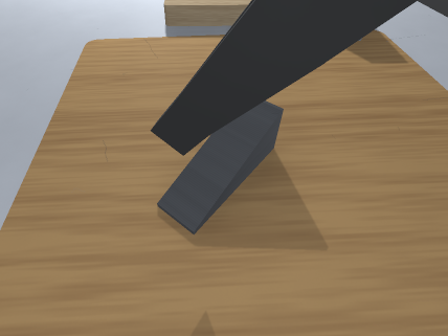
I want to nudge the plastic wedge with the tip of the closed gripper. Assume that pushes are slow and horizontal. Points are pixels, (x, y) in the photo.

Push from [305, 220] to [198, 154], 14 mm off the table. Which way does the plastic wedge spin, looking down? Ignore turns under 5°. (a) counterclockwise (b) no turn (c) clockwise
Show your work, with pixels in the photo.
In the photo, it goes mostly left.
The center of mass is at [232, 151].
The push's line passes below the center of mass.
Pushing left, below the center of mass, turns it clockwise.
Answer: c
